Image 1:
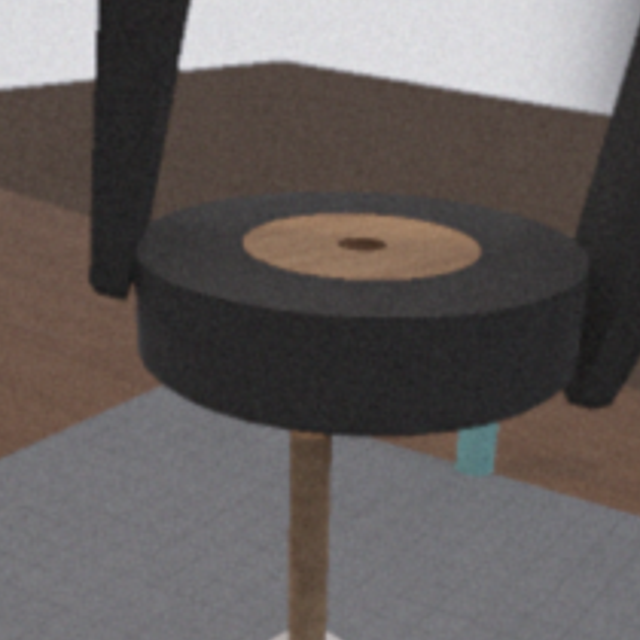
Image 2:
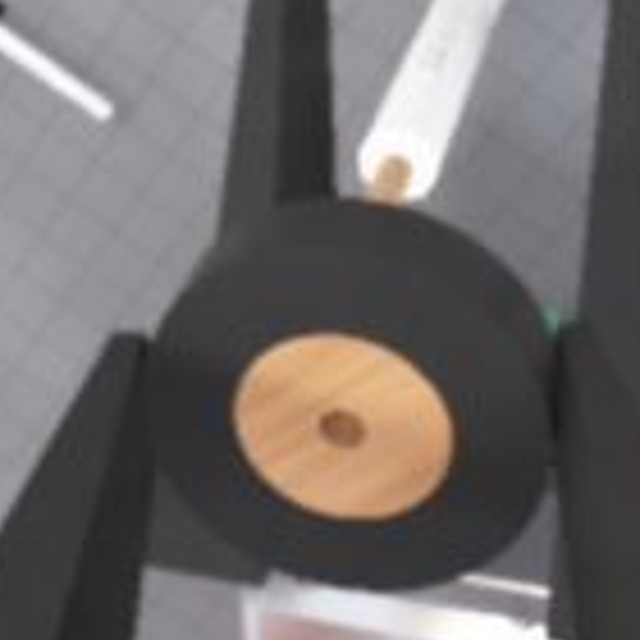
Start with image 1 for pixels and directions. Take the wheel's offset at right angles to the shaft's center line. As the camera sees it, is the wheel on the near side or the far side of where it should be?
the near side

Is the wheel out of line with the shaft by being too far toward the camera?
Yes

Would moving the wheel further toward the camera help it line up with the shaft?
No

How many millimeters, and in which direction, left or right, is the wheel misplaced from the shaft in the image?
4.5 mm, right
